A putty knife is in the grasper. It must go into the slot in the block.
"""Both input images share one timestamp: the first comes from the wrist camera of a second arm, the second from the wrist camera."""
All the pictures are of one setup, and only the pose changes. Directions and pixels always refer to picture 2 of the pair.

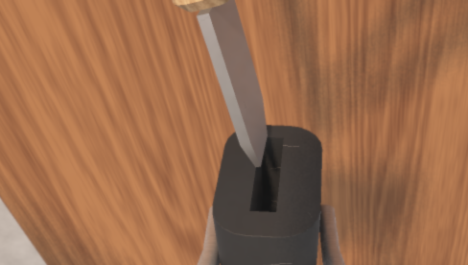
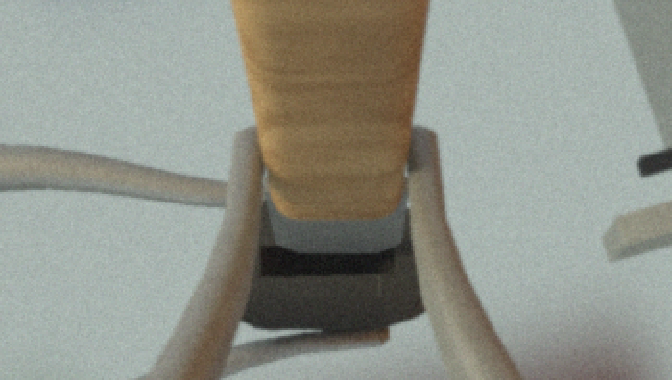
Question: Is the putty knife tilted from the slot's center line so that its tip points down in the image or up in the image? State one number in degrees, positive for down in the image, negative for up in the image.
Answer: 14.6
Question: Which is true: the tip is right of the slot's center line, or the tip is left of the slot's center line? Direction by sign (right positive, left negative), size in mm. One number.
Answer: 3
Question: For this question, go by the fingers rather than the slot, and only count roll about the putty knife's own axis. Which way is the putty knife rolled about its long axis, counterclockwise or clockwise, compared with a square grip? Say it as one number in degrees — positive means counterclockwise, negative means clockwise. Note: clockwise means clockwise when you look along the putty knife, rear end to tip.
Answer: 0.0
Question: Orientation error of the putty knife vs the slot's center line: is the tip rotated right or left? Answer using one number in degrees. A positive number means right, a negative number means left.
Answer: -9.5
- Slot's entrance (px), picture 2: (326, 259)
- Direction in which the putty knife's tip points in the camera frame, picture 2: [0.00, 0.34, 0.94]

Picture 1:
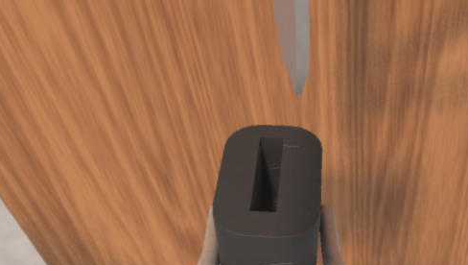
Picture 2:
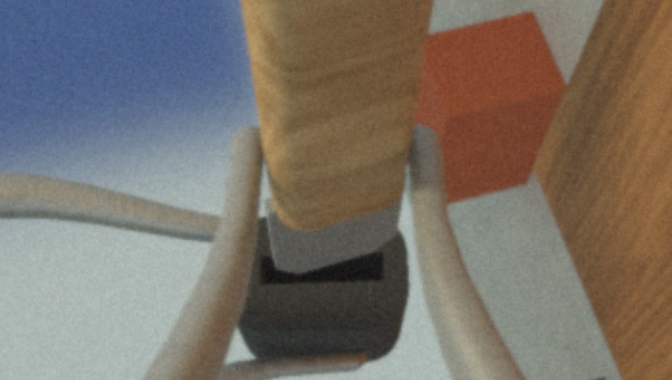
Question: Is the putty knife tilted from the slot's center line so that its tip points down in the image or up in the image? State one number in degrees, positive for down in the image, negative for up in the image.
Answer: 2.2
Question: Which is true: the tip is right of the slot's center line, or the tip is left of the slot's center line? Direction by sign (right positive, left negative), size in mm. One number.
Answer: 3
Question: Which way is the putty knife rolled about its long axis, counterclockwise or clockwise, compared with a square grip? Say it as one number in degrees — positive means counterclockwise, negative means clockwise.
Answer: 17.0
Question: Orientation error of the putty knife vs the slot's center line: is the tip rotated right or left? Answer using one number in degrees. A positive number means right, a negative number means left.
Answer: -0.8
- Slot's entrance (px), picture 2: (322, 268)
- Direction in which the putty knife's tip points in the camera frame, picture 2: [-0.01, 0.38, 0.93]

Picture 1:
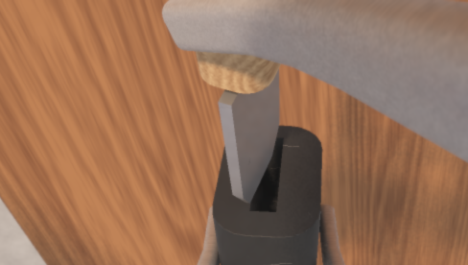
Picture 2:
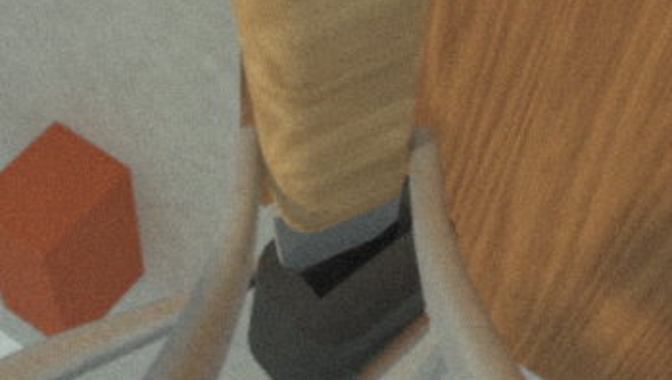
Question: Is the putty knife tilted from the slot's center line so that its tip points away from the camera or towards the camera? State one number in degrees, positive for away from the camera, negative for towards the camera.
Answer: 9.4
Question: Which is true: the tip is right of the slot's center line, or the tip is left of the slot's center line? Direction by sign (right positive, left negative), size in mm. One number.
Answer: -4
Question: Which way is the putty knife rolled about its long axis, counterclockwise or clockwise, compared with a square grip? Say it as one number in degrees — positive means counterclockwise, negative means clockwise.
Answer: 24.0
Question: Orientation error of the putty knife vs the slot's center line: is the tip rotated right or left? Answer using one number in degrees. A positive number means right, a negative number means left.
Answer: 5.0
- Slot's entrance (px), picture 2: (361, 247)
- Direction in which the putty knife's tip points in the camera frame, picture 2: [0.00, 0.34, 0.94]

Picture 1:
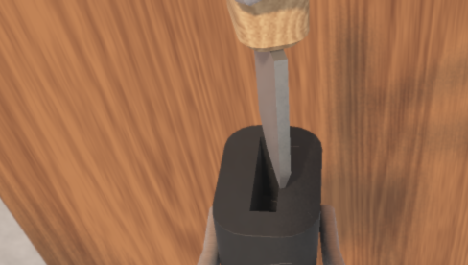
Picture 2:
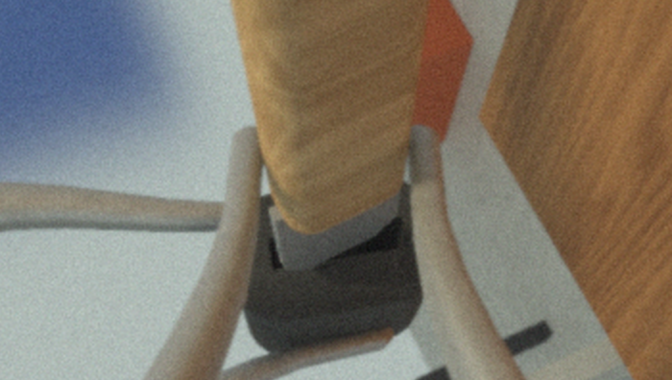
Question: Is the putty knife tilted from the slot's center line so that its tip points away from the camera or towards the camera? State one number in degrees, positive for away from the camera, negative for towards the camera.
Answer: -1.1
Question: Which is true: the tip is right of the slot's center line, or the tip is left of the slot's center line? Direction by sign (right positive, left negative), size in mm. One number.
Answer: 0
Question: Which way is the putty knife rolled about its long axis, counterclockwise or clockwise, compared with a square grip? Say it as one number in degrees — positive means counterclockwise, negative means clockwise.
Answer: 27.2
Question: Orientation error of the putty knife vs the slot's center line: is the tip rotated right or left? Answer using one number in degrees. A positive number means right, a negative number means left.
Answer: 1.9
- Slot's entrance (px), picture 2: (338, 242)
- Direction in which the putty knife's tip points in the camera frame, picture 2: [0.00, 0.34, 0.94]
